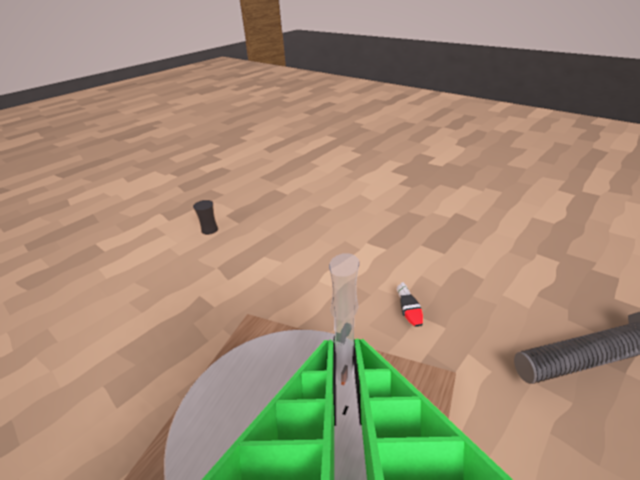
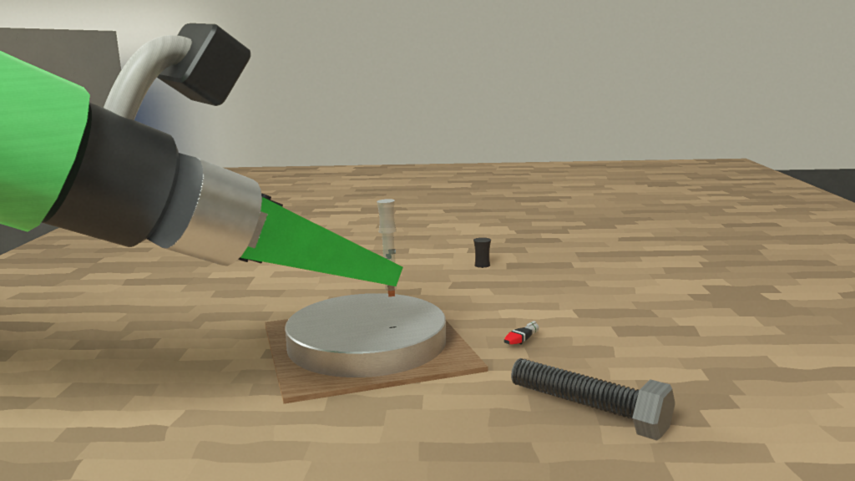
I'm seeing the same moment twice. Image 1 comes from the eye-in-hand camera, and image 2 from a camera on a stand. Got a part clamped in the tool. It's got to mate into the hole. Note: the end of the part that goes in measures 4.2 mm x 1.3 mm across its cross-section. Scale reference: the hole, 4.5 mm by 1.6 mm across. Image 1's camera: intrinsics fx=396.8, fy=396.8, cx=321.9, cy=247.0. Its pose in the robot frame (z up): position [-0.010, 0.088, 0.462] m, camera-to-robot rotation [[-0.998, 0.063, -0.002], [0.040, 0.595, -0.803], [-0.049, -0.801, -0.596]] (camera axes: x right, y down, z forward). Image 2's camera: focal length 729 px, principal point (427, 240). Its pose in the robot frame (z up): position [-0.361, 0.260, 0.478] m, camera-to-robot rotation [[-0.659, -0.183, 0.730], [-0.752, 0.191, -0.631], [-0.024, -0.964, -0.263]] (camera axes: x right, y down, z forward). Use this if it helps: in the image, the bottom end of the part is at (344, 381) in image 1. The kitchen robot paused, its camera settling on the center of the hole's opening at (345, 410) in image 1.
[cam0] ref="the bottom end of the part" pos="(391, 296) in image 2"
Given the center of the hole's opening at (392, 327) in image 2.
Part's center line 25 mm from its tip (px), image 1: (344, 341)
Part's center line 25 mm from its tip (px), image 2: (389, 258)
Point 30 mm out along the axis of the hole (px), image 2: (391, 282)
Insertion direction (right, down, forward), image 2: [0.02, 0.96, 0.26]
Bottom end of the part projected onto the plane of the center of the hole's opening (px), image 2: (392, 327)
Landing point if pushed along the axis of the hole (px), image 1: (345, 410)
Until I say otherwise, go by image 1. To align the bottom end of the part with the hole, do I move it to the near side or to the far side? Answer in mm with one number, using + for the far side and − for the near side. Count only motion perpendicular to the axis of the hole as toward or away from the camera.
0.0
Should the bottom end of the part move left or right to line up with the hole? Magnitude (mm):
0.0 mm
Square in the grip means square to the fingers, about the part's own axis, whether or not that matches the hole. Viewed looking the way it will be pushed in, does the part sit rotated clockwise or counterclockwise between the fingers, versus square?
clockwise
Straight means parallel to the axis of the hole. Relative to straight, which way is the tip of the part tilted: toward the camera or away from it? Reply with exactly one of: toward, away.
away
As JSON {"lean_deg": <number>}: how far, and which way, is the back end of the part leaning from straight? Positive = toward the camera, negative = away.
{"lean_deg": 2}
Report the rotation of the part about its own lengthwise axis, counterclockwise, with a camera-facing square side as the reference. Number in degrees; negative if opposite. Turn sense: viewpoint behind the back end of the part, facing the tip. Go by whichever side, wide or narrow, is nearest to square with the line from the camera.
-22
